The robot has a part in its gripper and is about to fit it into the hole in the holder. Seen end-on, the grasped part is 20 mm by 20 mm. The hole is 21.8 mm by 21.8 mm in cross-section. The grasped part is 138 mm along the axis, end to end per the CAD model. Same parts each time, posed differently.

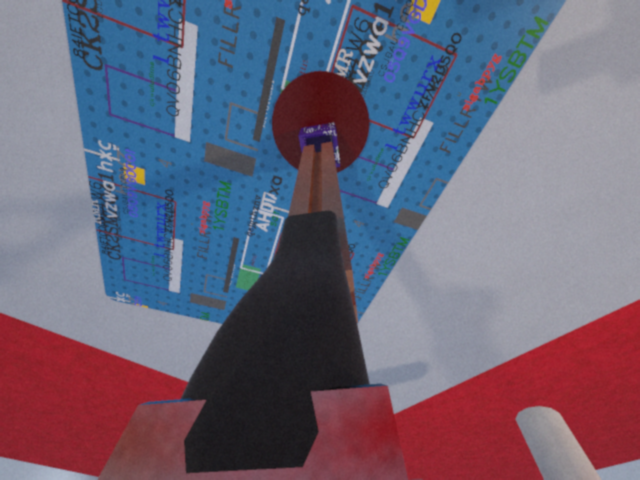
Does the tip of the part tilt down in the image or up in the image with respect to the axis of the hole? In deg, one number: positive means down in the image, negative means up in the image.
0

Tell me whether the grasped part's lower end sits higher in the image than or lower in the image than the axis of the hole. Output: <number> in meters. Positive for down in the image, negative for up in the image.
0.000

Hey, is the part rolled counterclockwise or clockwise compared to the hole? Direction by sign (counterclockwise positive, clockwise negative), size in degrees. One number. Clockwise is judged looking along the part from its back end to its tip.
0

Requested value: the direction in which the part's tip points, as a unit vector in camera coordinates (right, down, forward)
[0.00, -0.55, 0.84]

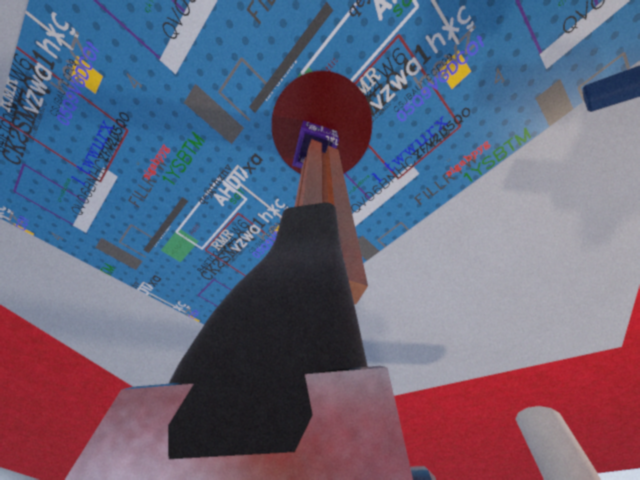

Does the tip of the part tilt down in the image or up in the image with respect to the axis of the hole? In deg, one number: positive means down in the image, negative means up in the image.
0

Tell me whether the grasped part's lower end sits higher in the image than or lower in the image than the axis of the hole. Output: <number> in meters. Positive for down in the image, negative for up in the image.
0.001

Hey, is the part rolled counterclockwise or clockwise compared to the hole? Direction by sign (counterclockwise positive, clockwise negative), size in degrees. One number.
-4

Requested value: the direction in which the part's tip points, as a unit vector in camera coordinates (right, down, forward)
[0.00, -0.55, 0.84]

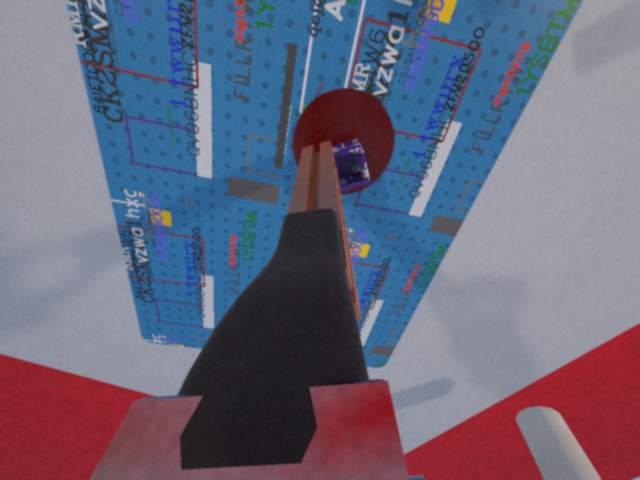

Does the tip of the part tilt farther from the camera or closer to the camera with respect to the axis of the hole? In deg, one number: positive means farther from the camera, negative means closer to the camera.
-2

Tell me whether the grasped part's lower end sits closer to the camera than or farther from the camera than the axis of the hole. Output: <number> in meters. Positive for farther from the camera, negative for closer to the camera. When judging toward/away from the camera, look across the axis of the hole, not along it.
-0.015

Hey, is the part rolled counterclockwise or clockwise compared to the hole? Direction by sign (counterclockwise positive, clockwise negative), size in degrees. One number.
-2

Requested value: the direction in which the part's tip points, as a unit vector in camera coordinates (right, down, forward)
[0.00, -0.55, 0.84]

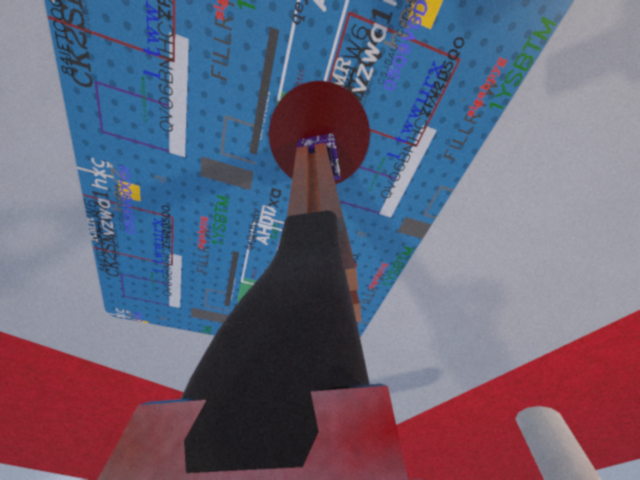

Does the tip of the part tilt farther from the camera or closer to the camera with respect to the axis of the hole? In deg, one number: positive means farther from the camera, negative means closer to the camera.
0

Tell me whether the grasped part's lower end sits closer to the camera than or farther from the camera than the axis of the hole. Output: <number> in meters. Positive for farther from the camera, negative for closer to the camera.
-0.005

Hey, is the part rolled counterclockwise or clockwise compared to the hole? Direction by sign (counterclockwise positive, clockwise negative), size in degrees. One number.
-2

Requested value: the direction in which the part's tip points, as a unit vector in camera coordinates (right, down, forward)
[-0.04, -0.54, 0.84]

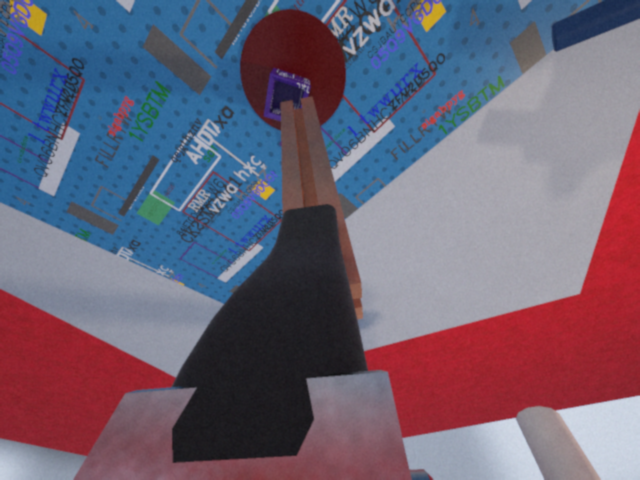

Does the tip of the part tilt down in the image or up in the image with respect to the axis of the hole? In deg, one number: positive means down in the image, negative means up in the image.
-7

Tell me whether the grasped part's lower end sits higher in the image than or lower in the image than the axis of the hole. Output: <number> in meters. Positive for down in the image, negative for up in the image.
0.003

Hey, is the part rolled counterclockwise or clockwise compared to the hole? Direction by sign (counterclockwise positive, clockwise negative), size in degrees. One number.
25

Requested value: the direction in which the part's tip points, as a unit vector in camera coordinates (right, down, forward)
[-0.11, -0.72, 0.69]

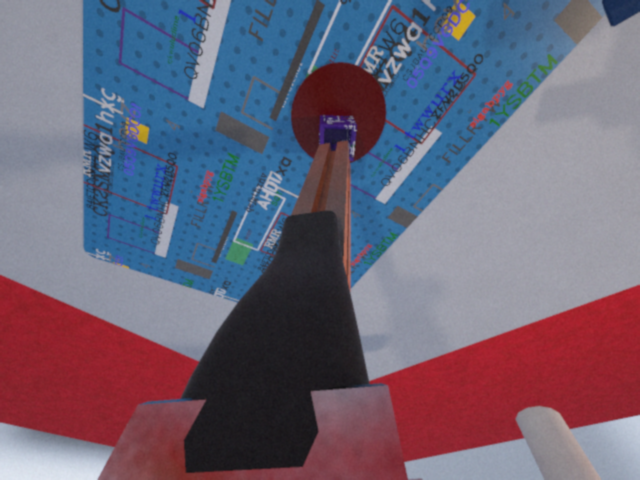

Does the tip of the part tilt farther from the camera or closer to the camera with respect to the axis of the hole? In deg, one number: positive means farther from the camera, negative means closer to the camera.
5

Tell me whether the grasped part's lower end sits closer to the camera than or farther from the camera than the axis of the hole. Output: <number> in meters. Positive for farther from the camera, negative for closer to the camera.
-0.001

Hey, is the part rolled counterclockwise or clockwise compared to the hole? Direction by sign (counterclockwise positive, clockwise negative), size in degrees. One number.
10

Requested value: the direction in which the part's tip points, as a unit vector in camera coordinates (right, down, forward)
[0.10, -0.55, 0.83]

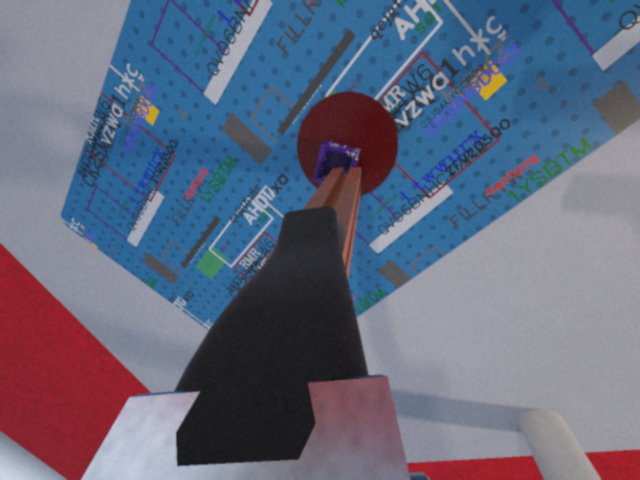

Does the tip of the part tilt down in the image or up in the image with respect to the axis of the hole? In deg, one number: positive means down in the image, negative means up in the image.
0

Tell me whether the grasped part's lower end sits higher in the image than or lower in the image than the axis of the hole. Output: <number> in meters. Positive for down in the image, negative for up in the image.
0.009

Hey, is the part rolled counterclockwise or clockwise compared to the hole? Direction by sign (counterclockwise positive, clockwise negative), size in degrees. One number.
16

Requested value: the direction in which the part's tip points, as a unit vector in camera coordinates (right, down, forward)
[0.18, -0.42, 0.89]

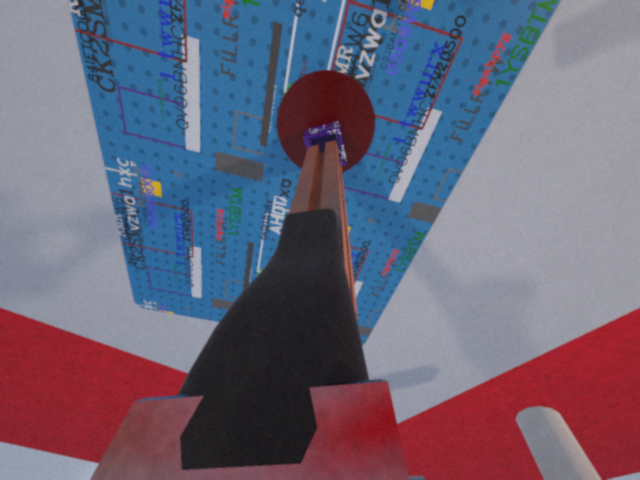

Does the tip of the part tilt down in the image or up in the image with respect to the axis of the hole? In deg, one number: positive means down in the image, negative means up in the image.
0

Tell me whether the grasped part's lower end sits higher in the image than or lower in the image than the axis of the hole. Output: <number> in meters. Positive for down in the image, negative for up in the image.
0.000

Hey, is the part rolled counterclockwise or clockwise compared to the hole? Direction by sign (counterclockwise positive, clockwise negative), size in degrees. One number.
0

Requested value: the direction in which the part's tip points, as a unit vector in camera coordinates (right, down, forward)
[0.04, -0.55, 0.84]
